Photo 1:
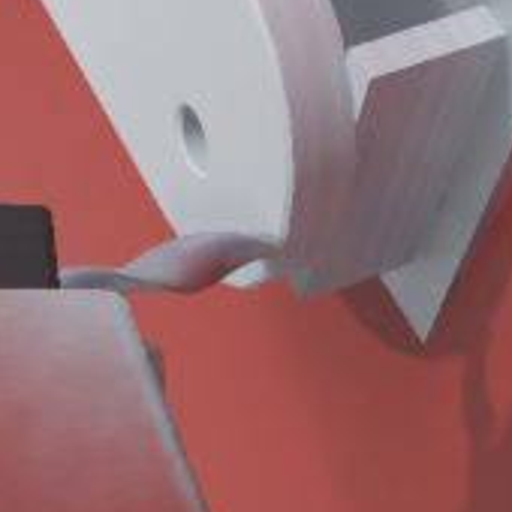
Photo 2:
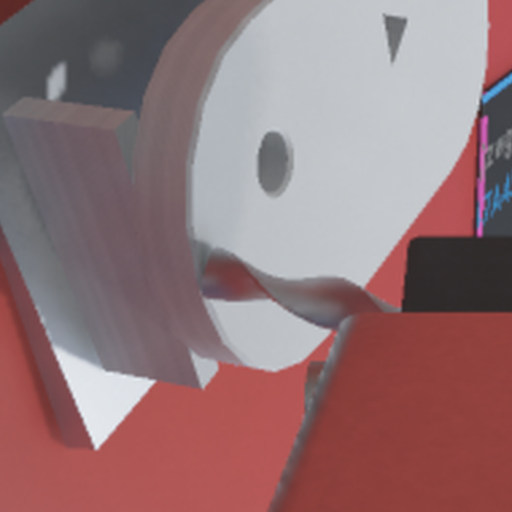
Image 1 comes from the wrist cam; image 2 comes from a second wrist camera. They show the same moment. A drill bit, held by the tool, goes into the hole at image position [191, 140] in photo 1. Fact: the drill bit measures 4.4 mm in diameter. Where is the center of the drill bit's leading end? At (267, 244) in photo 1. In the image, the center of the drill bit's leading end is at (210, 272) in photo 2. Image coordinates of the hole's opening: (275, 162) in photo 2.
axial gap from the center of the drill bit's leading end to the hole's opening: 0 mm
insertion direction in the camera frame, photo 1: [0.94, -0.33, 0.14]
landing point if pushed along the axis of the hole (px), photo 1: (270, 243)
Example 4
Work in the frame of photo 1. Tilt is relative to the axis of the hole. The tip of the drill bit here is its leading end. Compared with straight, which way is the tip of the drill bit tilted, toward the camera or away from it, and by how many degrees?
Away from the camera, 5°
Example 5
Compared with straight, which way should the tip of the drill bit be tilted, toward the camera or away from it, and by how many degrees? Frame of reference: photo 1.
Toward the camera, 5°
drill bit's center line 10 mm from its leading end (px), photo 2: (320, 299)
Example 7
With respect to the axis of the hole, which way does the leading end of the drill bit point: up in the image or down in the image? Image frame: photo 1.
down
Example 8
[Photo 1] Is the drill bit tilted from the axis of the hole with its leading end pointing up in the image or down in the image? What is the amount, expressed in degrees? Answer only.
4° down
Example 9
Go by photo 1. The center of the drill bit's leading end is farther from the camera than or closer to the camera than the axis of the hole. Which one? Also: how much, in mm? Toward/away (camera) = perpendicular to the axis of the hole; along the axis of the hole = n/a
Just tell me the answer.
9 mm closer
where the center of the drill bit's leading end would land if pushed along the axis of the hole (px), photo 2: (206, 271)
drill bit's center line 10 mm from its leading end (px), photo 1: (148, 275)
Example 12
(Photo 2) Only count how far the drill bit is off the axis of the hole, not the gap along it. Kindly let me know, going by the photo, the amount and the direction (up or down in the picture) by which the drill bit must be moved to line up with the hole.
Up, 10 mm
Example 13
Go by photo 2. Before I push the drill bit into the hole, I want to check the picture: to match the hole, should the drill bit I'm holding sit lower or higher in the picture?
higher
